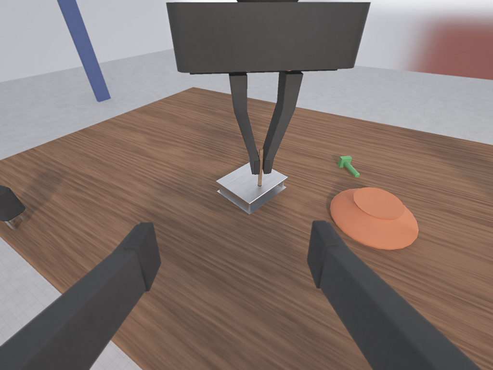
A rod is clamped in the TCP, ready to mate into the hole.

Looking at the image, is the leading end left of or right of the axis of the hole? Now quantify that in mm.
right, 0.1 mm
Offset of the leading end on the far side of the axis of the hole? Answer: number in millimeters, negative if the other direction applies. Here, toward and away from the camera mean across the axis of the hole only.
0.0
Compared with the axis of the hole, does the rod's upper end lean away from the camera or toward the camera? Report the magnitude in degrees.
0°
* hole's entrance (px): (259, 185)
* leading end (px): (259, 184)
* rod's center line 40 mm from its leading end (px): (260, 157)
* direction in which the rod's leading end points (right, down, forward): [0.00, 0.78, 0.62]
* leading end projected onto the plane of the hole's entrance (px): (259, 185)
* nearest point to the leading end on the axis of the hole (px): (259, 184)
